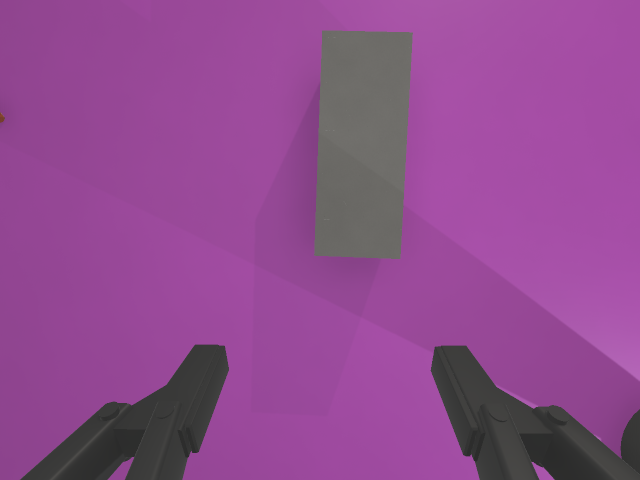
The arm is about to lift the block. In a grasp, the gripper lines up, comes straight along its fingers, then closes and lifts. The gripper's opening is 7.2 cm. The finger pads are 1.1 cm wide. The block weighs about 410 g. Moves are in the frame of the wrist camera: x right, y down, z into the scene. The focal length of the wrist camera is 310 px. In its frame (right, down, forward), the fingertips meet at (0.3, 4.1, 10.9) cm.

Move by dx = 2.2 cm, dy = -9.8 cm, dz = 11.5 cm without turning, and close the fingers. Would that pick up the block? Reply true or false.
true
